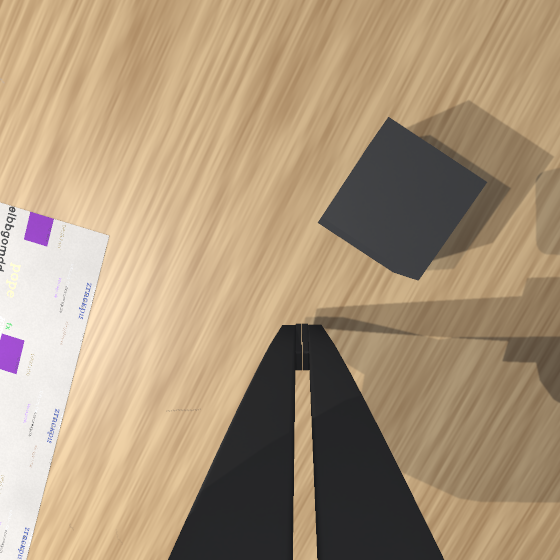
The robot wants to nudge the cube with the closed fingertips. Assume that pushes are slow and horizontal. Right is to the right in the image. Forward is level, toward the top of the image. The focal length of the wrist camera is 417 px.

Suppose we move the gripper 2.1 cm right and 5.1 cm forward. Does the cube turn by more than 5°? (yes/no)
yes
